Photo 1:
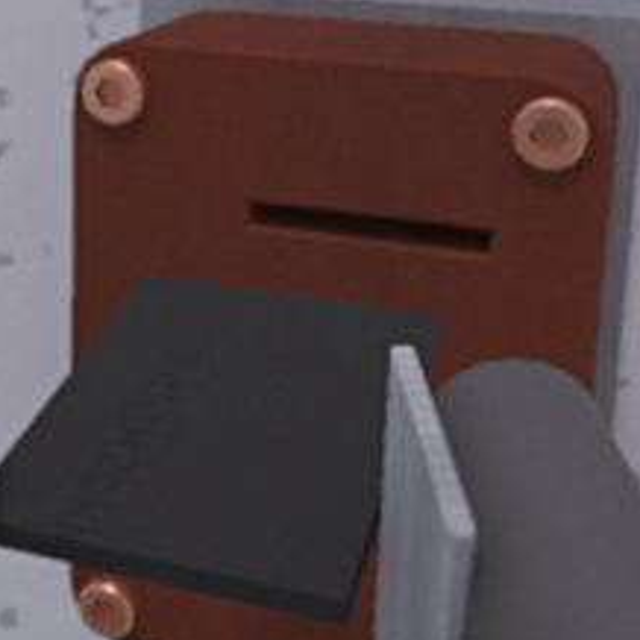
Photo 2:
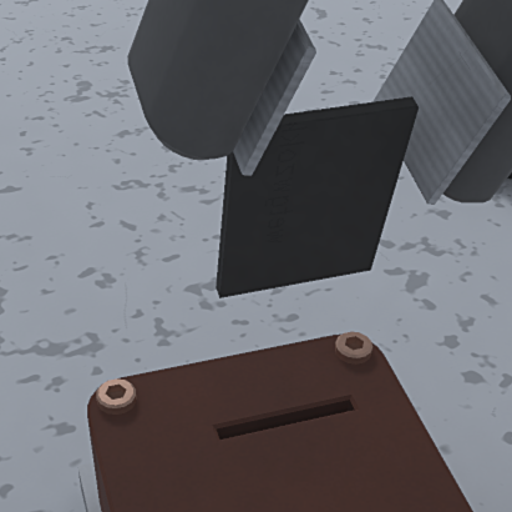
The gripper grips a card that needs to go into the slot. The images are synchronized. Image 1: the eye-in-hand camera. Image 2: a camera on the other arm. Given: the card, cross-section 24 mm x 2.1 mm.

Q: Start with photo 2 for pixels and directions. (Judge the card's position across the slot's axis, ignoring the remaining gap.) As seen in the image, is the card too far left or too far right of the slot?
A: Too far left
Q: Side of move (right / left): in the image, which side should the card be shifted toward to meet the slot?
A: Right
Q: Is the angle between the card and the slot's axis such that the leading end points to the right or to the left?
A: Left
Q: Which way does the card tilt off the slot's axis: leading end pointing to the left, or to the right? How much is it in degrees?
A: Left, 4°
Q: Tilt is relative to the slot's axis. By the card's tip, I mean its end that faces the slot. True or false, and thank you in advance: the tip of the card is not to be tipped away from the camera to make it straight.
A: True
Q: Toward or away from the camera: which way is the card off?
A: Away from the camera
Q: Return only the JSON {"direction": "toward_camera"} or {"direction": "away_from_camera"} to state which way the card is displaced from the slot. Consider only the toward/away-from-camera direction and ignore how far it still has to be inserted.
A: {"direction": "away_from_camera"}
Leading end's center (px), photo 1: [290, 304]
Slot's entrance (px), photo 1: [365, 228]
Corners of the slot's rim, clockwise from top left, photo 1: [249, 202], [490, 232], [489, 256], [248, 225]
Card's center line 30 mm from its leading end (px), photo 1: [155, 546]
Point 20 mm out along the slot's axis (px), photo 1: [316, 292]
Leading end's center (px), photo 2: [294, 279]
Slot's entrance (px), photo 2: [286, 417]
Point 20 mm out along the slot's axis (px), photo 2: [294, 333]
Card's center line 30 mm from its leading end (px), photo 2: [324, 125]
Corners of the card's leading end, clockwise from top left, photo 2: [215, 288], [365, 261], [370, 271], [219, 299]
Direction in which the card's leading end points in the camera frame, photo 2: [-0.09, 0.58, 0.81]
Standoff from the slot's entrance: 29.3 mm
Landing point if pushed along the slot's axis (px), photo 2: [283, 407]
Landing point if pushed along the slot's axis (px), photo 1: [368, 208]
